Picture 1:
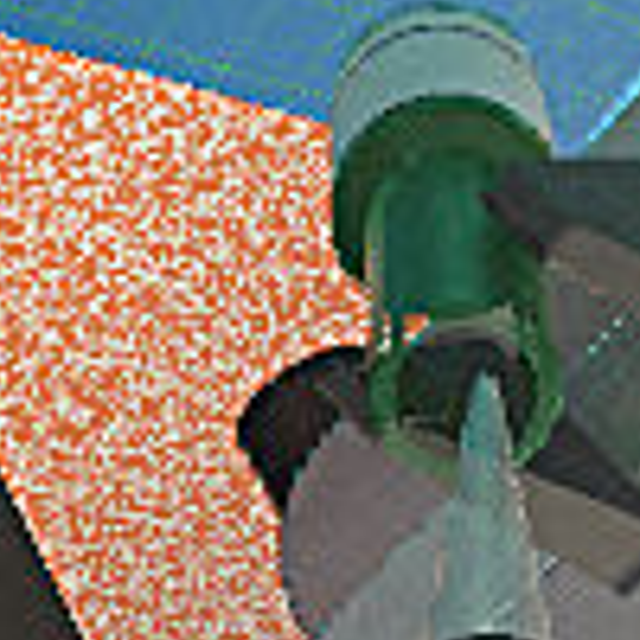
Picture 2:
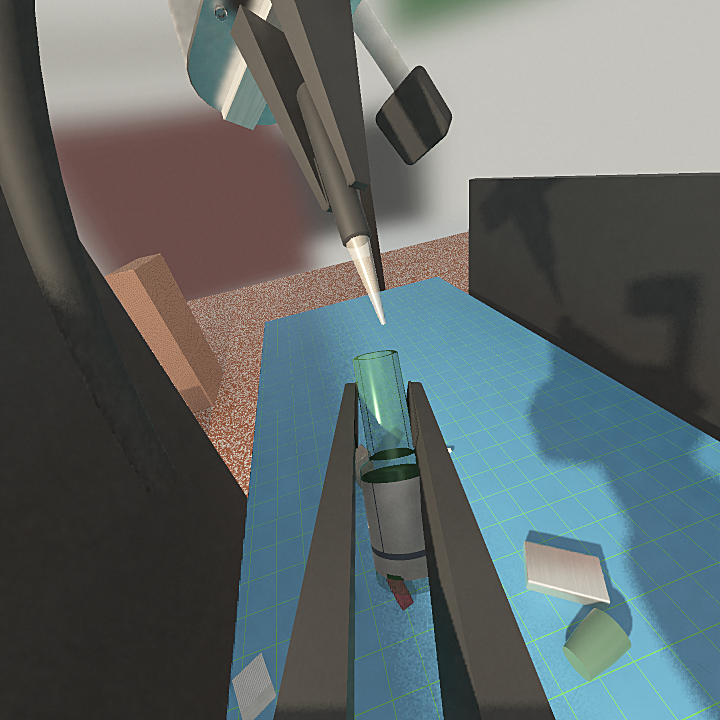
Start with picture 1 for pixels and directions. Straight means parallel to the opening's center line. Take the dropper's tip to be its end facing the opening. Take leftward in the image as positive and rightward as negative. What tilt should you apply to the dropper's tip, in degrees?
3°
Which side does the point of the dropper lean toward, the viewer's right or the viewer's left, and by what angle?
The viewer's right, 3°
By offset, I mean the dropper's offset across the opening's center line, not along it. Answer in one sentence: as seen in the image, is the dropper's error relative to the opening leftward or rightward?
Its error is rightward.
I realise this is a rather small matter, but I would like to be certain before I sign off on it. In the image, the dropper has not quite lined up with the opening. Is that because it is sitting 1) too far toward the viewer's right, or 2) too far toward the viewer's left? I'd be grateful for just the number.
1
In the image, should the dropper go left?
Yes
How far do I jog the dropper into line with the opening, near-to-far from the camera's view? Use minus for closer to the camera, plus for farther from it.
+7.1 mm
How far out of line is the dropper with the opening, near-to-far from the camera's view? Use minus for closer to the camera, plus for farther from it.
-7.1 mm
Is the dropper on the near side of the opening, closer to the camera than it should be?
Yes
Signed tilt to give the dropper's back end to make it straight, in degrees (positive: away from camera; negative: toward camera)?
-8°
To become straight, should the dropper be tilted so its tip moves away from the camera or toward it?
It should be tilted so its tip moves away from the camera.
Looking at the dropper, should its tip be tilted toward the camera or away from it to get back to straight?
away
